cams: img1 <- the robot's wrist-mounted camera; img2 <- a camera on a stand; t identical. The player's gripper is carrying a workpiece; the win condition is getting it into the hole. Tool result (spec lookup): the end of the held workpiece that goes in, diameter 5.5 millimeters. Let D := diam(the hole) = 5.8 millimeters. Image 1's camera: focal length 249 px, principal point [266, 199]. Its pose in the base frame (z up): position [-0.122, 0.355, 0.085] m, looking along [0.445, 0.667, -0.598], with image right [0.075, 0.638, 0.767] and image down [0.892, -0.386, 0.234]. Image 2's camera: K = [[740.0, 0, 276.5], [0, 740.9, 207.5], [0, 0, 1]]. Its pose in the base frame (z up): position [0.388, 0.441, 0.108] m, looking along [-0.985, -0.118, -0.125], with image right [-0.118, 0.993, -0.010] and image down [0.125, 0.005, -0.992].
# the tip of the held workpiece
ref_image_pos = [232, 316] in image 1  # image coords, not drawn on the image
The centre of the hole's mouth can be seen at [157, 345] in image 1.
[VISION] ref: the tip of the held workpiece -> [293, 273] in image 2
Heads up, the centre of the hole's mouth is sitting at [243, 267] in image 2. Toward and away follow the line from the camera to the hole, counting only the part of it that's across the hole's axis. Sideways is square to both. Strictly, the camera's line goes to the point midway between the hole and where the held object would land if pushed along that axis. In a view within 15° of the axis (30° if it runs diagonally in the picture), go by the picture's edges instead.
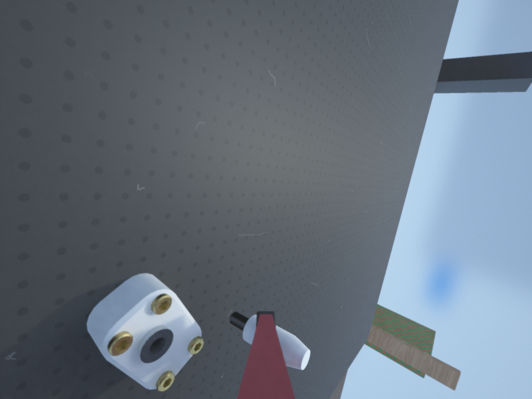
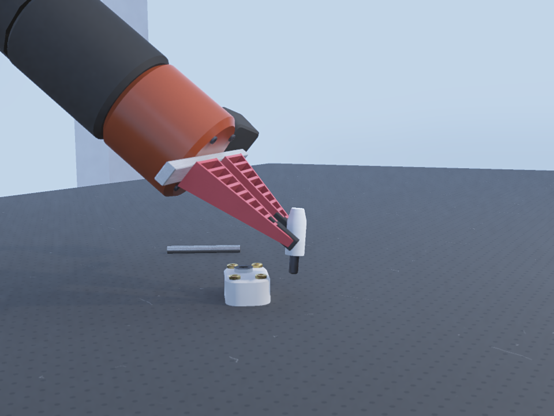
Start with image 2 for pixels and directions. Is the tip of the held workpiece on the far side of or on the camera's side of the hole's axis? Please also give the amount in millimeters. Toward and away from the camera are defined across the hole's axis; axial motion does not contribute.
camera's side, 21.7 mm
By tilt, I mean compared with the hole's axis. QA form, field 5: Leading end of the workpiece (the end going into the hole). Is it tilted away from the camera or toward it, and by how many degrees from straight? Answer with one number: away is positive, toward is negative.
-3°
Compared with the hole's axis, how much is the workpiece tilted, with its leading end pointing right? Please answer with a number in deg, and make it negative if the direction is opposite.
-5
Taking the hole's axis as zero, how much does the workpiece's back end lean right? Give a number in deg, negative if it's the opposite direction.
5
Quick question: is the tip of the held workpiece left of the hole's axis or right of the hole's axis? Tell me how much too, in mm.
right, 29.0 mm
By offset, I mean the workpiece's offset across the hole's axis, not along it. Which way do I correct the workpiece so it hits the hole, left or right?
left
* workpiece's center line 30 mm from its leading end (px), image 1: [288, 349]
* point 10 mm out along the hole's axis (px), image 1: [173, 364]
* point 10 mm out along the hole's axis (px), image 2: [243, 250]
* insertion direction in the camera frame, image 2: [0.01, 0.99, 0.13]
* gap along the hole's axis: 0.3 mm
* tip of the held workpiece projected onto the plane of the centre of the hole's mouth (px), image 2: [293, 274]
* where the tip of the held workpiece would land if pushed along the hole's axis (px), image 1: [232, 316]
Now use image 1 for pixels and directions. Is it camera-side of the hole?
No.
